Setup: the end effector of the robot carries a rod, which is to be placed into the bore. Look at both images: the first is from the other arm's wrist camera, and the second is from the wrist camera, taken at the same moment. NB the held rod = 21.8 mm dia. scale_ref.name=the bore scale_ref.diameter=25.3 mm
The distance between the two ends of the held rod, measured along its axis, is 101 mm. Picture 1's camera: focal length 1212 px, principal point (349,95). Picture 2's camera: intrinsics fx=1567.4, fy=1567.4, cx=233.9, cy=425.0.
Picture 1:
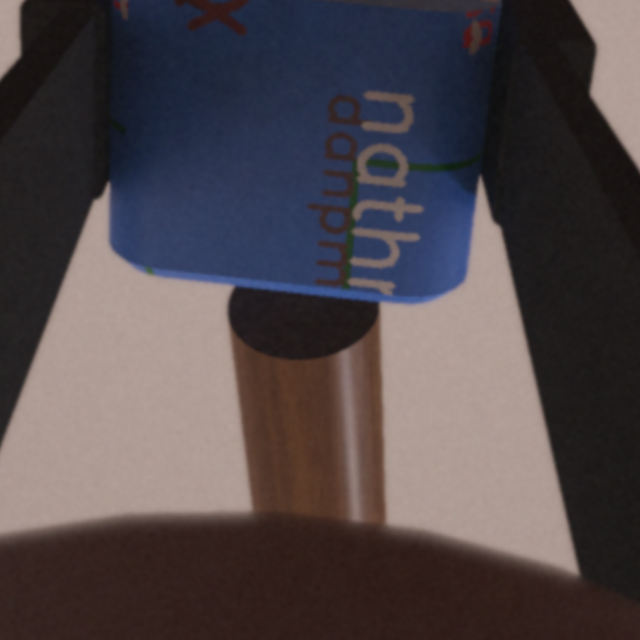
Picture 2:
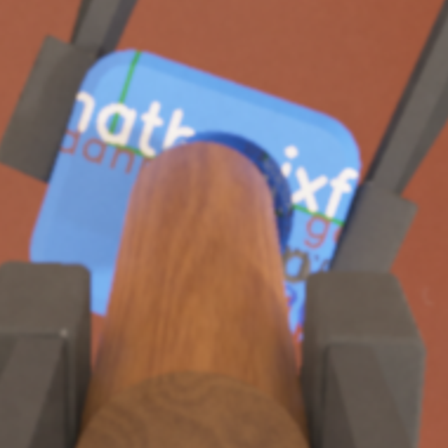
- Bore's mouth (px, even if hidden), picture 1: (320,231)
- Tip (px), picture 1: (303,303)
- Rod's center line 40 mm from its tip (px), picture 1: (317,485)
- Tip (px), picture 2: (200,214)
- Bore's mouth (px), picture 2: (214,212)
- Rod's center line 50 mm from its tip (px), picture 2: (197,314)
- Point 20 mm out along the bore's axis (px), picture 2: (214,206)
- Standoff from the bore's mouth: 12 mm
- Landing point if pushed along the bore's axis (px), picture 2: (200,217)
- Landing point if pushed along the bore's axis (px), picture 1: (309,225)
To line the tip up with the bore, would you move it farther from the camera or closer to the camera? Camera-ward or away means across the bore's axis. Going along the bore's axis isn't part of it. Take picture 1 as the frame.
Closer
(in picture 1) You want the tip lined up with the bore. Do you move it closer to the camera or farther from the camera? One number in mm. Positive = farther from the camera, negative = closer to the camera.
-2
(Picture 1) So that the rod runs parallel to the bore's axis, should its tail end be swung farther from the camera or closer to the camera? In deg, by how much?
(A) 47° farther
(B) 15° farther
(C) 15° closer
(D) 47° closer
C
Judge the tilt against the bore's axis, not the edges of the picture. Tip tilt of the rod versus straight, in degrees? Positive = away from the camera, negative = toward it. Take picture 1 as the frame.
-15°
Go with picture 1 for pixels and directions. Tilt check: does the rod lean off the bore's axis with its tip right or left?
Left
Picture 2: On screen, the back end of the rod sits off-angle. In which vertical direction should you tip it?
Up
